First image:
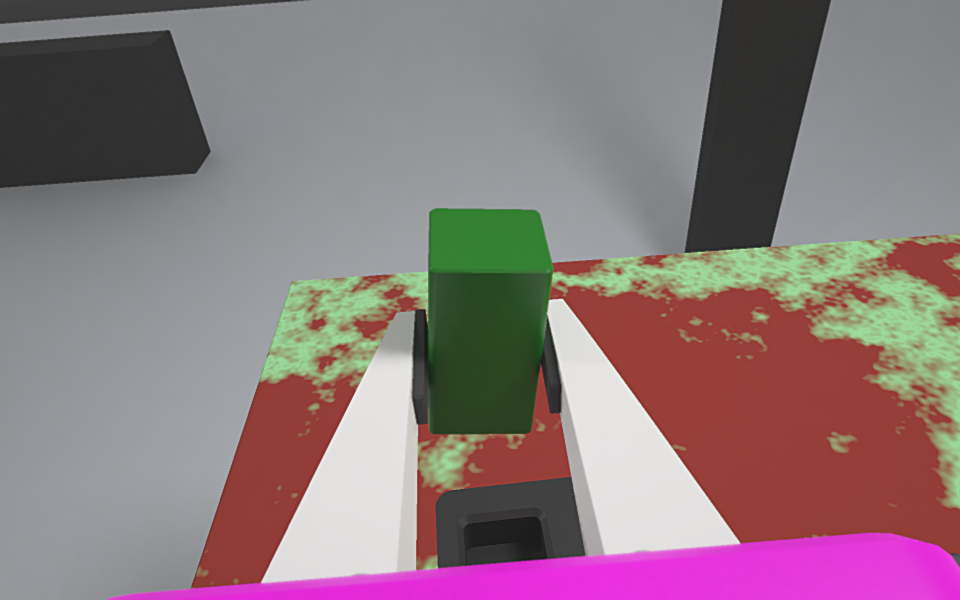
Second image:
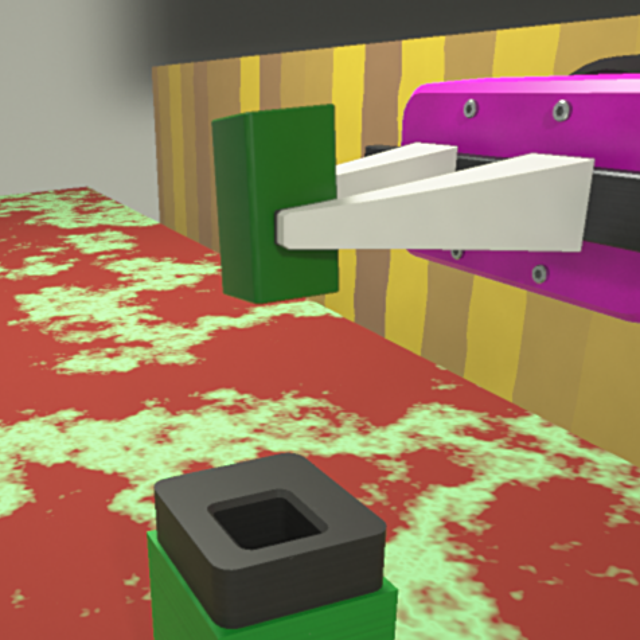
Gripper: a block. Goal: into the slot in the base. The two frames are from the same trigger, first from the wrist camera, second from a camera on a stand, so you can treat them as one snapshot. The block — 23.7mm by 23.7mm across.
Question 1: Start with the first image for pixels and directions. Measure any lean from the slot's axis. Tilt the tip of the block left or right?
Right

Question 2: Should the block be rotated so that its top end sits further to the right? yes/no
no

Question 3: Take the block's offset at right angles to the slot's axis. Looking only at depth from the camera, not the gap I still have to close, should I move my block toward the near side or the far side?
Toward the far side.

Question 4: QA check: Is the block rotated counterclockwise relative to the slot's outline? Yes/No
No

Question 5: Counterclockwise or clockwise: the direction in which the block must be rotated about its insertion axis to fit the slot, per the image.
counterclockwise

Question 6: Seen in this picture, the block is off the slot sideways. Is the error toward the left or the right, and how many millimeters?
Toward the left, 3.9 mm
